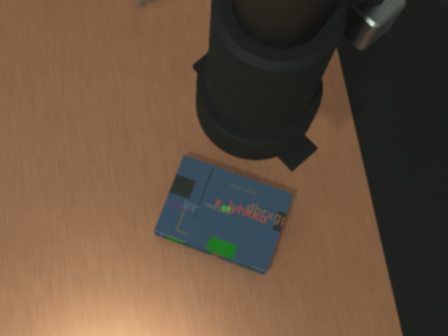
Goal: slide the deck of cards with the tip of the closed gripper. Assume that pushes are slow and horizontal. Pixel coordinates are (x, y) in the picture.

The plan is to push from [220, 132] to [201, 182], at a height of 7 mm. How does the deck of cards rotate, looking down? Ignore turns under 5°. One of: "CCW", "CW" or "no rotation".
CCW
